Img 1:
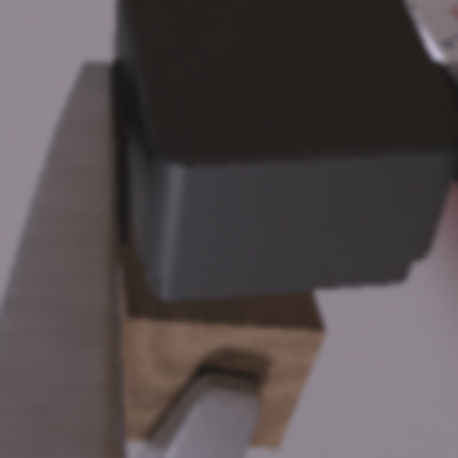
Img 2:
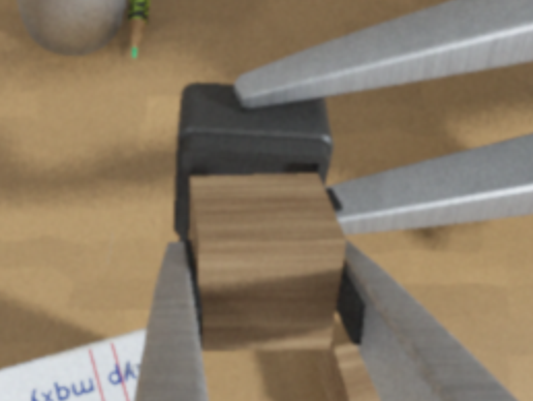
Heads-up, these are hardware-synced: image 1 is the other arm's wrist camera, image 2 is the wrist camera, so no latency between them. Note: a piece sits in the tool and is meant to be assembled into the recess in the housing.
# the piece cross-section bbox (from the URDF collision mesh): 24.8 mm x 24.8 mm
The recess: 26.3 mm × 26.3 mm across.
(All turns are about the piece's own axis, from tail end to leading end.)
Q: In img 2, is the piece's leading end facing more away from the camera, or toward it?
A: Away
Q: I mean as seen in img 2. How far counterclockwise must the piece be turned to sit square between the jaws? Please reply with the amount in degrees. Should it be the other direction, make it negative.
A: 0.0
